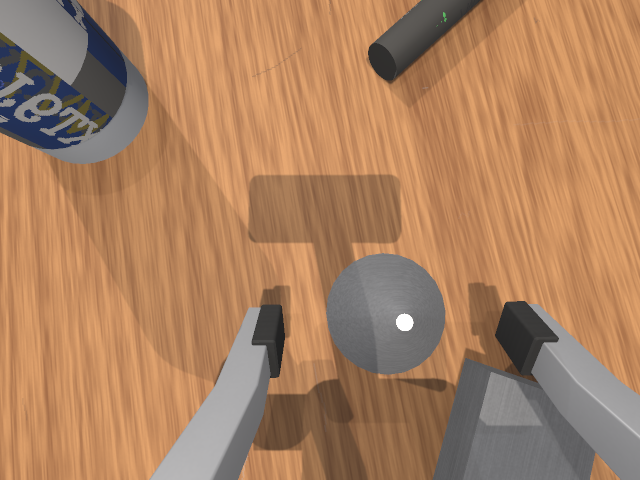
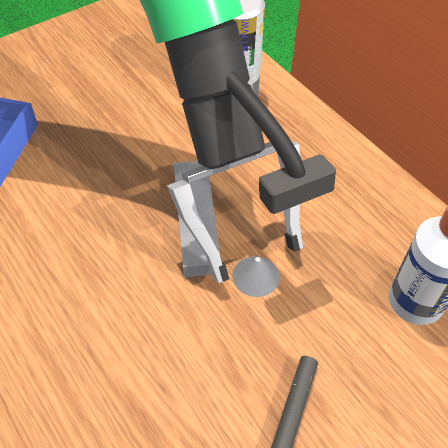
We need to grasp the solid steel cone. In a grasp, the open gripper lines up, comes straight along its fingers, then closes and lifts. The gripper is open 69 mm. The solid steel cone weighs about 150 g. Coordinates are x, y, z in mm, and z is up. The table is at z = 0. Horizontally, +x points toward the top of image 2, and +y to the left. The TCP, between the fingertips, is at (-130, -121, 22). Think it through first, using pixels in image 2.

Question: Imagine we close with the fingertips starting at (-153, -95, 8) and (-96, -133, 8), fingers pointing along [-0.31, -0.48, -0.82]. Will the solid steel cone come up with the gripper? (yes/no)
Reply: Open fingertips: (232, 291) and (269, 240)
Their height above the table: 8 mm
Way in: clear.
The fingers overlap it by 10 mm from their tips.
They meet a corner or a slope.
That's too steep for friction to hold.
Answer: no
